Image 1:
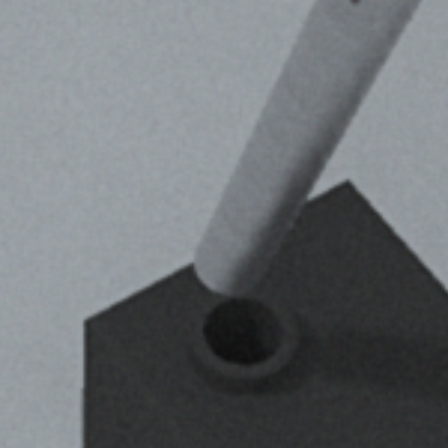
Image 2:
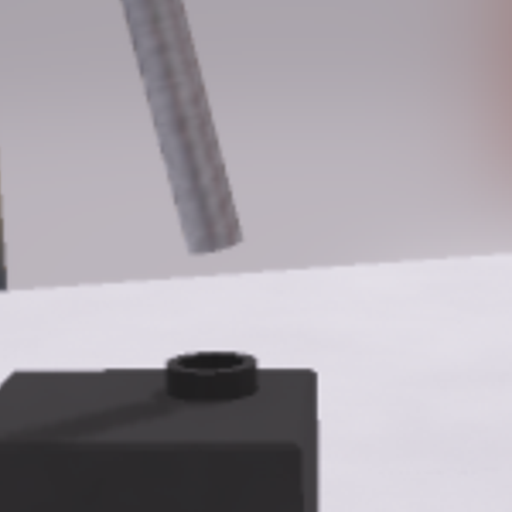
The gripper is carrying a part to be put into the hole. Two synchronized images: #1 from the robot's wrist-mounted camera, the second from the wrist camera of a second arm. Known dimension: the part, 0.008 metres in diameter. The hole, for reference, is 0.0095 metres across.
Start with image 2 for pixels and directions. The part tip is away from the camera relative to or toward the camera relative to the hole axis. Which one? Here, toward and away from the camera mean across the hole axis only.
Away
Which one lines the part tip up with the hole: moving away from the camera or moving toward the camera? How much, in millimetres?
Toward, 2.8 mm
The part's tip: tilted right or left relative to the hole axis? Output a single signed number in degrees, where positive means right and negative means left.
13
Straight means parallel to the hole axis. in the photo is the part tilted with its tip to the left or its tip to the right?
right
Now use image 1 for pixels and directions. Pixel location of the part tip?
(229, 262)
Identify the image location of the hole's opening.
(243, 331)
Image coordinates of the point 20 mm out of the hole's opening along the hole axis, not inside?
(258, 234)
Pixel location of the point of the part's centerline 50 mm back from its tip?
(354, 24)
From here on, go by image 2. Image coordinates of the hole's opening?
(211, 361)
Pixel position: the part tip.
(215, 246)
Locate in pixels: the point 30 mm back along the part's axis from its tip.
(159, 30)
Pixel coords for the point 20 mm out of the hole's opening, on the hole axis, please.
(206, 219)
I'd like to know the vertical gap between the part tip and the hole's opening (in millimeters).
15.8 mm
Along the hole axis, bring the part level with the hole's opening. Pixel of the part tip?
(219, 356)
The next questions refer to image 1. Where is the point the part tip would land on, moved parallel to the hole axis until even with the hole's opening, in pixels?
(218, 337)
